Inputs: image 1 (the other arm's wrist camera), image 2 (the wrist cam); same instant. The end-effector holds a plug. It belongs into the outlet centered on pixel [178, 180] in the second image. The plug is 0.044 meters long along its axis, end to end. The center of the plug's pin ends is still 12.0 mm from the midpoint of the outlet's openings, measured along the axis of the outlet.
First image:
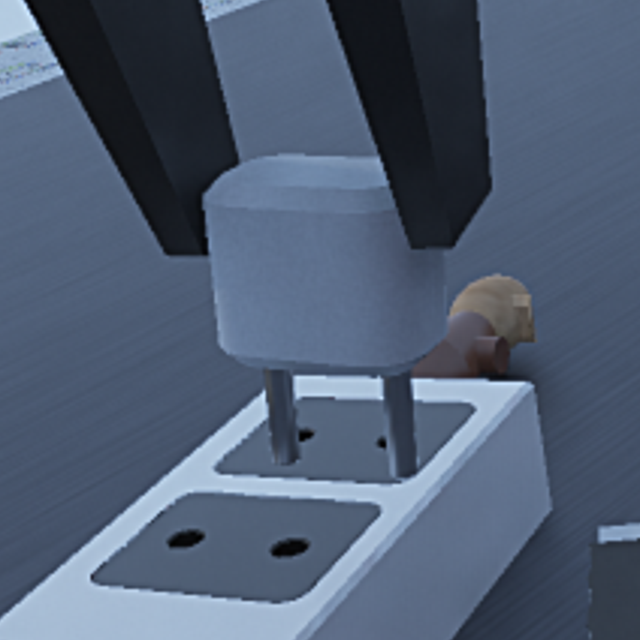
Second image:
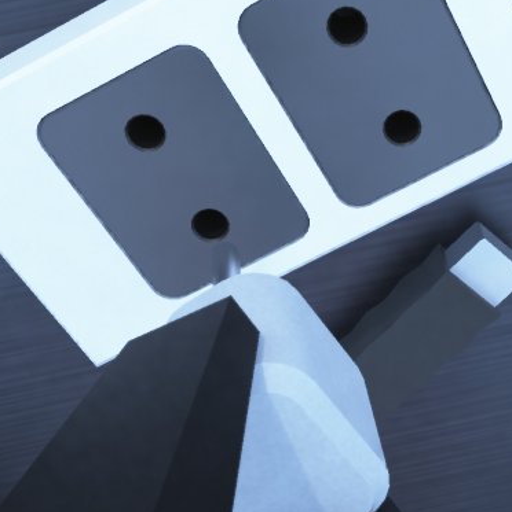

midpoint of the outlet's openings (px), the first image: (236, 543)
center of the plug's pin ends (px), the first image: (344, 468)
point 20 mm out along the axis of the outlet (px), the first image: (208, 426)
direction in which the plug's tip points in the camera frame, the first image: [0.07, 0.89, 0.44]
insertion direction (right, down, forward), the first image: [0.18, 0.86, 0.47]
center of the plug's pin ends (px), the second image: (258, 293)
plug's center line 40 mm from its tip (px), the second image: (278, 455)
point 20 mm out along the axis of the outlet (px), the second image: (162, 234)
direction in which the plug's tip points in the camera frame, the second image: [-0.22, -0.51, 0.83]
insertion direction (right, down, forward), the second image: [-0.11, -0.49, 0.87]
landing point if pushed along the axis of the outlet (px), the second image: (261, 258)
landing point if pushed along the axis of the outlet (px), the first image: (358, 538)
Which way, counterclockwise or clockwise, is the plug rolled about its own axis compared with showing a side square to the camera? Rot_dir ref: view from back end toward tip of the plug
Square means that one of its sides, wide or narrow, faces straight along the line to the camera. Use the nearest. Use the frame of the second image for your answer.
counterclockwise
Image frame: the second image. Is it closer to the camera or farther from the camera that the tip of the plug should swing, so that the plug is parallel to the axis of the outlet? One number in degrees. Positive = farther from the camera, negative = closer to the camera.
0
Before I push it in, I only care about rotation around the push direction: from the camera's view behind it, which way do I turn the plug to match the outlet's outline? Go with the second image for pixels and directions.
Clockwise
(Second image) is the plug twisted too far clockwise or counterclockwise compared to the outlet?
counterclockwise
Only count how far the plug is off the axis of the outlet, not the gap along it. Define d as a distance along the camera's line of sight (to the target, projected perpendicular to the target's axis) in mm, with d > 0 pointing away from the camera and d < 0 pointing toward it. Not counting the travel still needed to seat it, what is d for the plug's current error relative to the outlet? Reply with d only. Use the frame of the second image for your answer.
11.6
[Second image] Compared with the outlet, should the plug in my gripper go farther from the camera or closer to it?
It should go closer to the camera.
